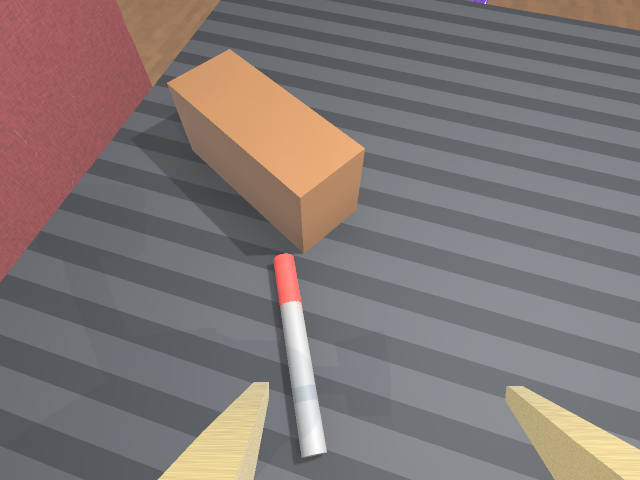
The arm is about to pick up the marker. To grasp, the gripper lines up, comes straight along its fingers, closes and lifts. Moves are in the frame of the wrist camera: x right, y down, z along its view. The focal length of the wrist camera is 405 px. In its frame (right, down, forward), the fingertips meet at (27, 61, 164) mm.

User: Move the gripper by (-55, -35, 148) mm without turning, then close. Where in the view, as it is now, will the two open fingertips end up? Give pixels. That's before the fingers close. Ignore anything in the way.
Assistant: (222, 272) and (346, 274)

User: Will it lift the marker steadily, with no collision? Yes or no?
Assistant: Yes
